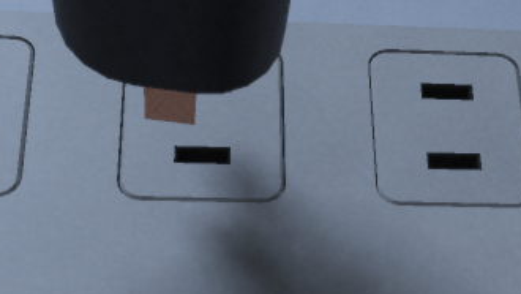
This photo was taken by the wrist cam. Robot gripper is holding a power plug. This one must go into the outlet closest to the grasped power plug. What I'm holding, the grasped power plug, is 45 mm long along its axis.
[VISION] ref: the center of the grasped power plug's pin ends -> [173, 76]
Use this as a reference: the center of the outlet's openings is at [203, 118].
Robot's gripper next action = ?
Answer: Swing the power plug's rear end 4.1 degrees left and 8.2 degrees away from the camera, pivoting on its tip. Turn it 2.9 degrees counterclockwise, as seen from its rear end. Shift the power plug 3 mm right and 2 mm away from the camera. Then push it straight in.

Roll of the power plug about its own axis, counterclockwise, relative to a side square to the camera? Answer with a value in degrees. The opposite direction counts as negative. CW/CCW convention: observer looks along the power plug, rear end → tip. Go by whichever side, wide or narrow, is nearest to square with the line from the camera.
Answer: -3.6
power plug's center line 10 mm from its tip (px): [174, 24]
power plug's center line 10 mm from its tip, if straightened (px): [167, 15]
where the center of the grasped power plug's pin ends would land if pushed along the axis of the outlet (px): [179, 130]
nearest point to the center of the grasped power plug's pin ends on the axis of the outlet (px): [199, 63]
